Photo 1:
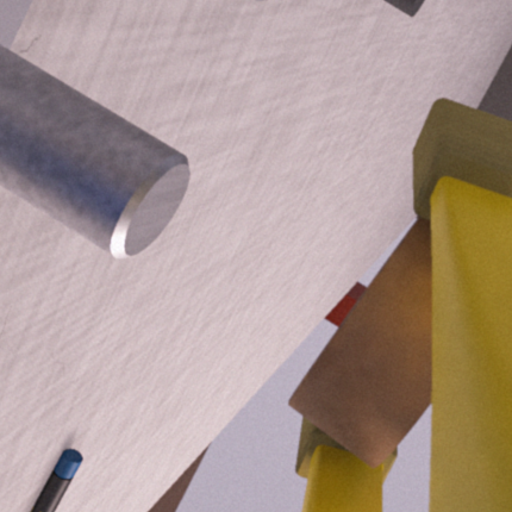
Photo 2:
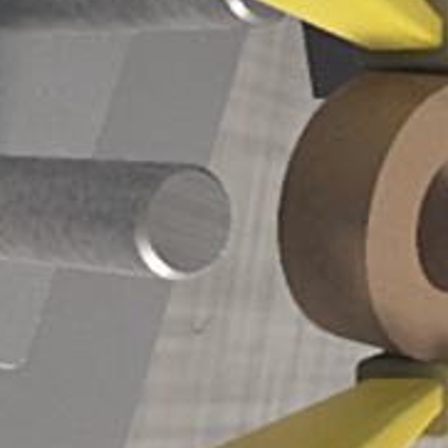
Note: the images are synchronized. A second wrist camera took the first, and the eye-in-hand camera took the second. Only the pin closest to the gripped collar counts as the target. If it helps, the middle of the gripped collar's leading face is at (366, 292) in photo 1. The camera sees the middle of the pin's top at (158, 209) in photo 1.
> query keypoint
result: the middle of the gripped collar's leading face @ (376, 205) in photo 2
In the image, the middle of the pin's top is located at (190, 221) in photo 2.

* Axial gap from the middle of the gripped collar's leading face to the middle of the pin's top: 29.4 mm
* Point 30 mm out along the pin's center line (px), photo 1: (350, 327)
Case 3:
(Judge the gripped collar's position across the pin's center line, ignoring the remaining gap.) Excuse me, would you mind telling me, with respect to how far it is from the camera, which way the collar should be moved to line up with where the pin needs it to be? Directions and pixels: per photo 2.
Nearer the camera
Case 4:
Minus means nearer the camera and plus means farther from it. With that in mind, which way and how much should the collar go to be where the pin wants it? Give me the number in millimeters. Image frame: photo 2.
-3.0 mm
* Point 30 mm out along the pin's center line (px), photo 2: (361, 235)
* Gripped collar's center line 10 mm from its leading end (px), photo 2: (440, 218)
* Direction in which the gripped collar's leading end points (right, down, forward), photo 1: [-0.81, -0.58, 0.08]
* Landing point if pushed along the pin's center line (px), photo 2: (210, 195)
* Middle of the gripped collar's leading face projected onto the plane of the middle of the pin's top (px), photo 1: (179, 179)
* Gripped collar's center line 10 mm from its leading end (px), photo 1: (429, 338)
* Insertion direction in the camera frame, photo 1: [-0.86, -0.50, 0.12]
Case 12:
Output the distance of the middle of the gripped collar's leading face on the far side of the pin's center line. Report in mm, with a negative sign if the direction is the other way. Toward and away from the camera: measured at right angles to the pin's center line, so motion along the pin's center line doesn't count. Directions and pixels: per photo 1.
0.4
